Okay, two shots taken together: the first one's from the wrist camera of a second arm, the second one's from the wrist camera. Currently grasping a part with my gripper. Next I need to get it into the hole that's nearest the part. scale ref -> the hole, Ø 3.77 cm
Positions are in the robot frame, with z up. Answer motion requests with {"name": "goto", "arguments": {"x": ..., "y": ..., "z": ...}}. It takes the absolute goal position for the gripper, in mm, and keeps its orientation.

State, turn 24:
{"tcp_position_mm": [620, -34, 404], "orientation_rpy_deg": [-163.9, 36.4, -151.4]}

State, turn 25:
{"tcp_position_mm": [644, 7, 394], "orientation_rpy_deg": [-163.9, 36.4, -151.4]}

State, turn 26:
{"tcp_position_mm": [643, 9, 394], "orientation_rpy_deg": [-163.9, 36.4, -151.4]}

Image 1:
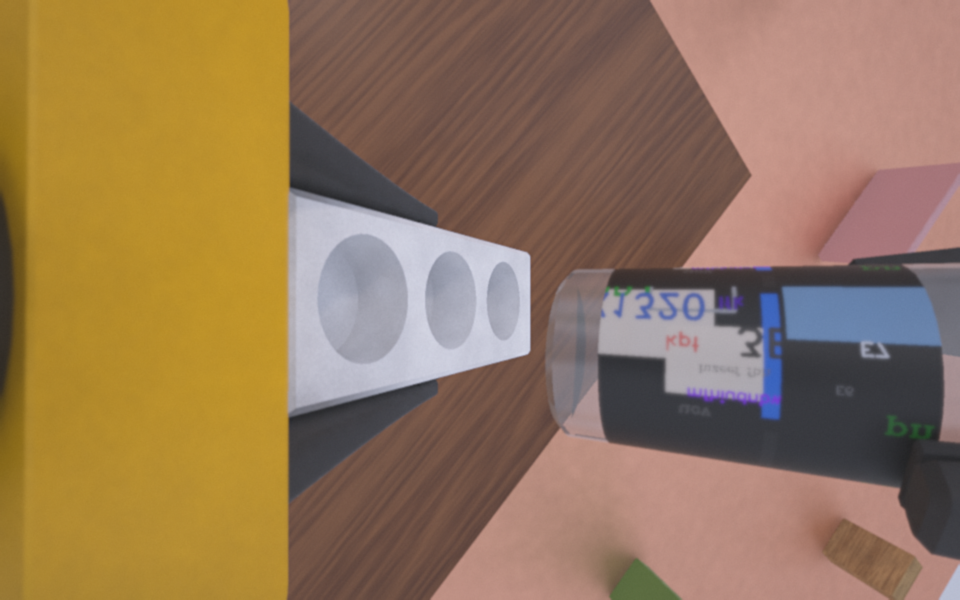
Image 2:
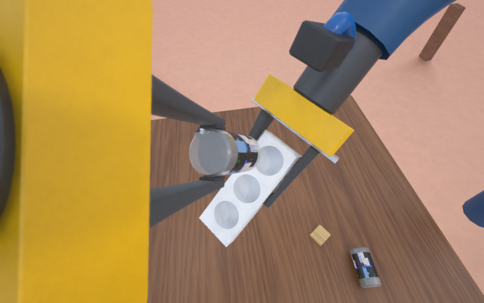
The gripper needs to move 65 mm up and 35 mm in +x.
{"name": "goto", "arguments": {"x": 678, "y": 9, "z": 459}}
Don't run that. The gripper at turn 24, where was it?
[620, -34, 404]
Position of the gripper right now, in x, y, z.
[643, 9, 394]
